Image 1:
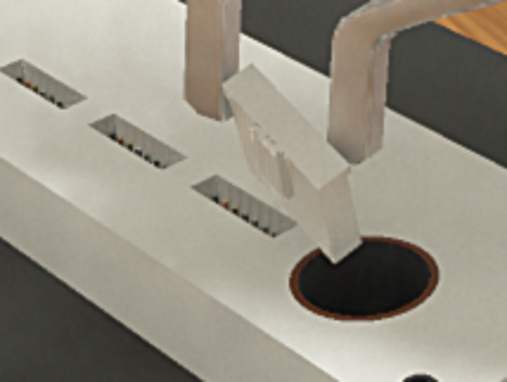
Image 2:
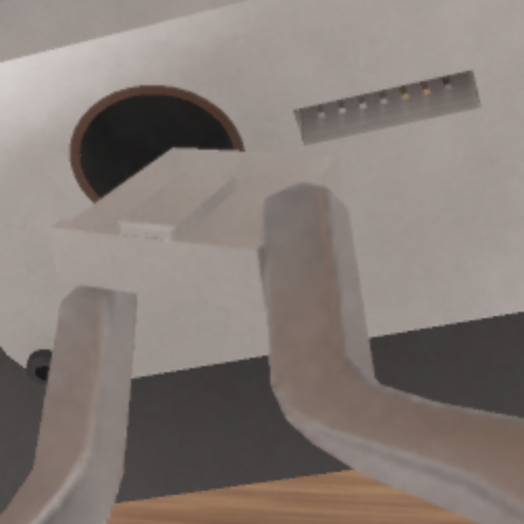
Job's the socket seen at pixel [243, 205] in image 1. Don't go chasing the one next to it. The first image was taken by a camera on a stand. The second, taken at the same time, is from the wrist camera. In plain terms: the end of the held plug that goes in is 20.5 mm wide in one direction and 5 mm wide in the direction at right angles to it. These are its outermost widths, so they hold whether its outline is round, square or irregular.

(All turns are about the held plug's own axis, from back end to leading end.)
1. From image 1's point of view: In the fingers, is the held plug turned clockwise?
Yes
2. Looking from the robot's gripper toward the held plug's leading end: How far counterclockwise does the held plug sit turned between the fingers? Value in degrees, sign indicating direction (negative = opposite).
-24
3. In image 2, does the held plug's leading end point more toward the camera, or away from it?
Away
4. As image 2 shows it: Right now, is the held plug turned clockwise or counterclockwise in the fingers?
Clockwise
